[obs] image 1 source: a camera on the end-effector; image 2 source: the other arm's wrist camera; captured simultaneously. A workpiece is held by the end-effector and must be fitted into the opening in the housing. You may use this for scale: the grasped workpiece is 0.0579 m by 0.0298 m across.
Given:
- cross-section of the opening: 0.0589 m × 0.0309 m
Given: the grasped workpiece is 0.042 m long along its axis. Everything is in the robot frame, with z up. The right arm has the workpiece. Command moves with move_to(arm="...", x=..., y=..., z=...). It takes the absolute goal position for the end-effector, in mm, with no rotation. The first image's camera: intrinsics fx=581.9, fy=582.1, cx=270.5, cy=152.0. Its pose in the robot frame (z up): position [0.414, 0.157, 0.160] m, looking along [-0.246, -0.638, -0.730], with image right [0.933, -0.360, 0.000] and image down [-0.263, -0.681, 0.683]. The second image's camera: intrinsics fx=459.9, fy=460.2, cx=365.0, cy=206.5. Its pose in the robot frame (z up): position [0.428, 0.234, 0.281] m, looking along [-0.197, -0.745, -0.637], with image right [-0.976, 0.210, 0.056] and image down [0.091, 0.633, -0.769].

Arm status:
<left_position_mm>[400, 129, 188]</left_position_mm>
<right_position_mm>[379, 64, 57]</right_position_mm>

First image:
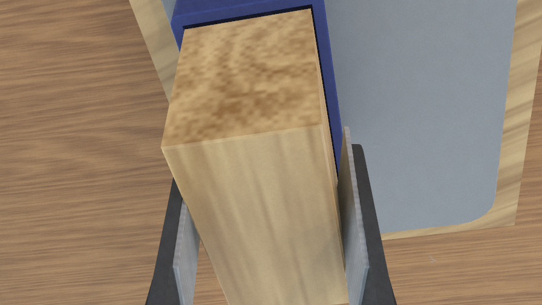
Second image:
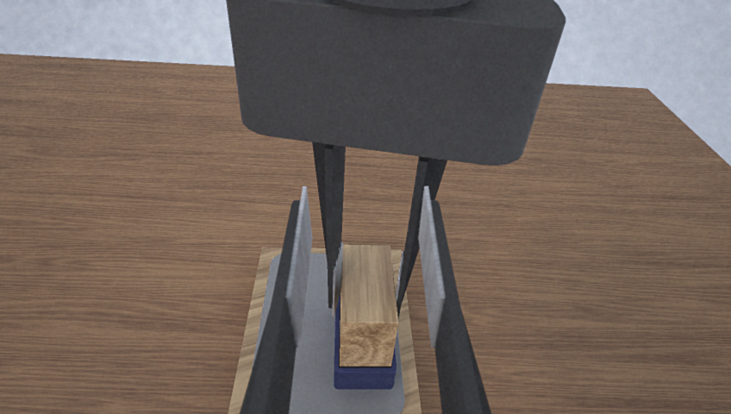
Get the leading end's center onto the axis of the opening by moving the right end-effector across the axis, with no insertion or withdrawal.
move_to(arm="right", x=379, y=64, z=57)
